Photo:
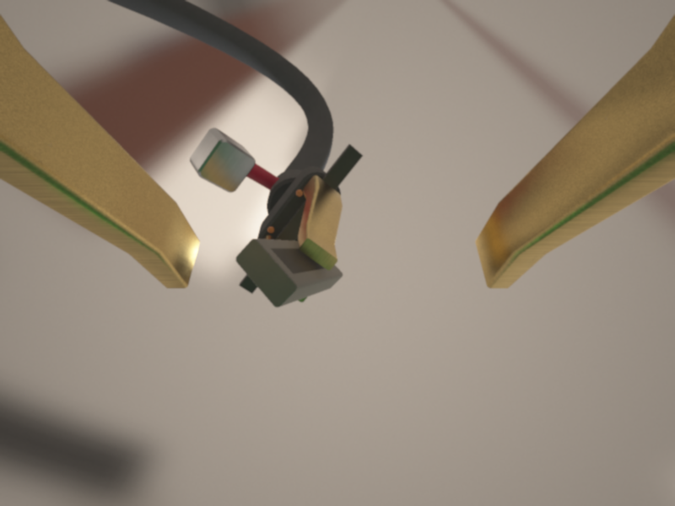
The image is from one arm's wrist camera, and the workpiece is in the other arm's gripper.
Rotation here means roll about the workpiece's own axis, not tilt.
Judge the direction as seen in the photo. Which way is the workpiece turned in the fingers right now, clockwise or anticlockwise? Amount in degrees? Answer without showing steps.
4.8° clockwise
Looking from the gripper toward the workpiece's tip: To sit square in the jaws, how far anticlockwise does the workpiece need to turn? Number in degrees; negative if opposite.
-4.8
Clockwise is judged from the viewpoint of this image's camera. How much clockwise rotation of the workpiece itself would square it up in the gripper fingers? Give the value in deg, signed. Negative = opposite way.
-4.8
